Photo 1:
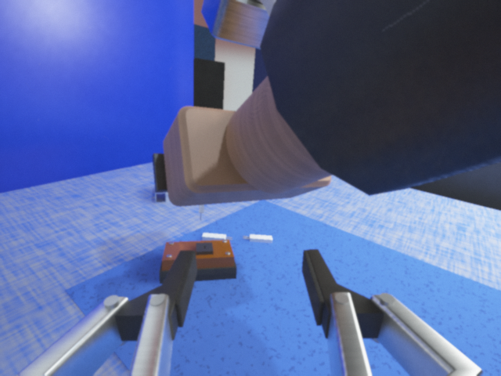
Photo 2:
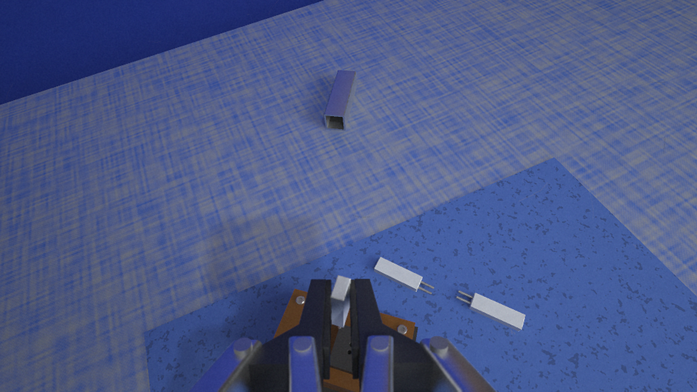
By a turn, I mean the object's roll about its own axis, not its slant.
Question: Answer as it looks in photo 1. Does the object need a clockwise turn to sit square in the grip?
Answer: no
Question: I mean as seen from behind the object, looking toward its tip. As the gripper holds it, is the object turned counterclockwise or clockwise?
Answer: clockwise
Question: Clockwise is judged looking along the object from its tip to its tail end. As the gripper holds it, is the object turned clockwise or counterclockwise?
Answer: counterclockwise
